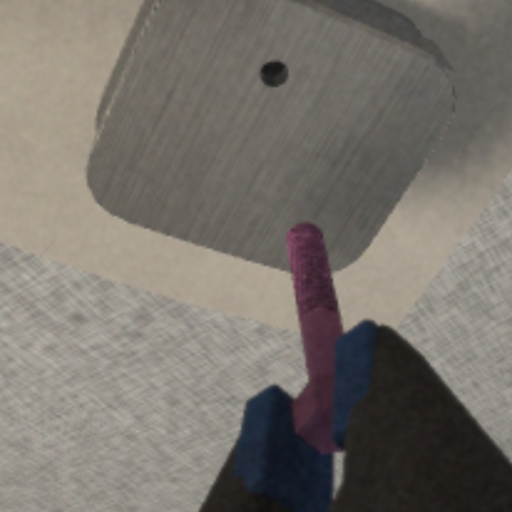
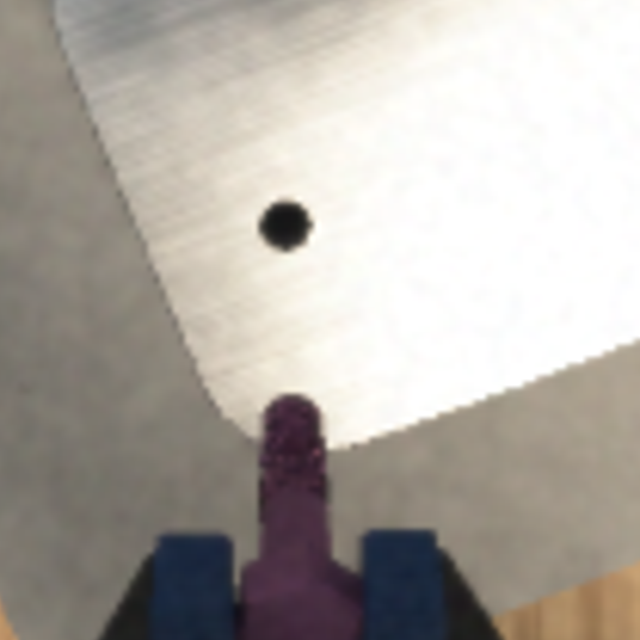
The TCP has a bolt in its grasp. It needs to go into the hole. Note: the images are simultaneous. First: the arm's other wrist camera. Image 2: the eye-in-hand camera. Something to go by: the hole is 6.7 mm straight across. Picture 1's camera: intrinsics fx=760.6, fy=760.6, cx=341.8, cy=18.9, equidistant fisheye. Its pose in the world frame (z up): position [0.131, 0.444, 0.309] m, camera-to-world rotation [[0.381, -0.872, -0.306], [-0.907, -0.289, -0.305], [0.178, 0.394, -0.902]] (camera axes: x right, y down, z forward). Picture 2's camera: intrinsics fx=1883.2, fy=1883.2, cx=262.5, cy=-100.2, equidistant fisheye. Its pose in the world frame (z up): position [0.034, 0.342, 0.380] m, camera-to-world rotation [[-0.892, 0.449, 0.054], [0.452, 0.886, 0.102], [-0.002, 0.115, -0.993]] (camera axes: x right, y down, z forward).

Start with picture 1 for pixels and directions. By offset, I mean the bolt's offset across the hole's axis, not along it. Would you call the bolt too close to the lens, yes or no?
Yes

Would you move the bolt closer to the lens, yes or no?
No
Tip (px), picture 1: (304, 236)
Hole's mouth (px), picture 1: (274, 74)
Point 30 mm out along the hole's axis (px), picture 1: (289, 145)
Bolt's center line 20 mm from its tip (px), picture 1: (320, 323)
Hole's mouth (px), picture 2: (285, 225)
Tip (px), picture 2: (291, 420)
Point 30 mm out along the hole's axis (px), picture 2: (288, 304)
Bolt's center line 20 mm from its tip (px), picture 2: (294, 518)
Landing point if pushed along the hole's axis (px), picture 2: (285, 238)
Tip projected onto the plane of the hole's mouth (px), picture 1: (269, 69)

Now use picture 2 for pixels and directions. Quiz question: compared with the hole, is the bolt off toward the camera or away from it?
Away from it
